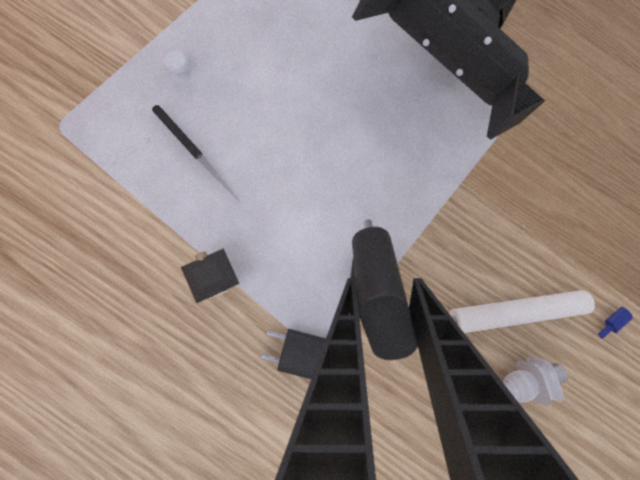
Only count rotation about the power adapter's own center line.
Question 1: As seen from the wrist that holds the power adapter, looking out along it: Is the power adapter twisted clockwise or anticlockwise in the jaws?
Anticlockwise
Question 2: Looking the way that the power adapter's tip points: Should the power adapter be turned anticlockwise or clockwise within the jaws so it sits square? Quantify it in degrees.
Clockwise, 17°
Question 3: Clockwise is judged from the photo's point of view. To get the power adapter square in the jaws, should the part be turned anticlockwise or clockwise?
Clockwise
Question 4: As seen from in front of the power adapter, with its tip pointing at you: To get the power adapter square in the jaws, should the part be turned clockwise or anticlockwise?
Anticlockwise
